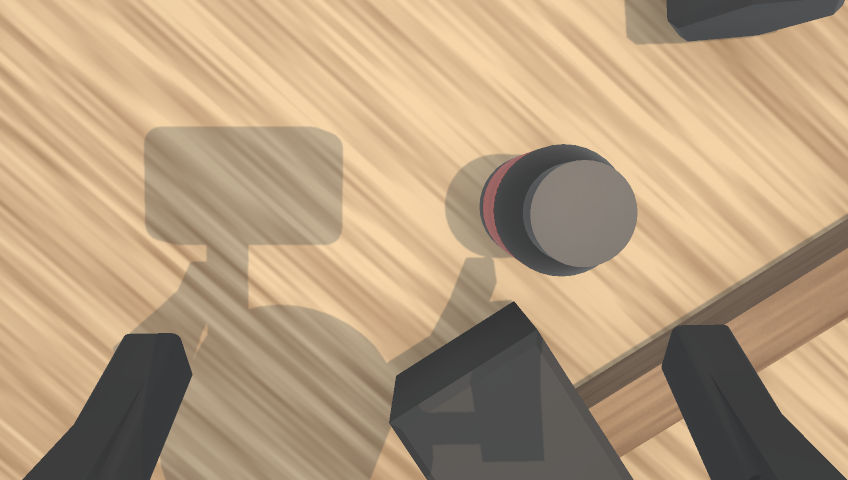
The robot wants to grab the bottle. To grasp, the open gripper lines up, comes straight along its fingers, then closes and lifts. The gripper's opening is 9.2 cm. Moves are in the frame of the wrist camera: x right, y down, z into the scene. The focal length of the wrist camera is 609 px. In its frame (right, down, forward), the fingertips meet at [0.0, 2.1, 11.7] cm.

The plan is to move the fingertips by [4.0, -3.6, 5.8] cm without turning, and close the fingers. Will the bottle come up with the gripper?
Yes.
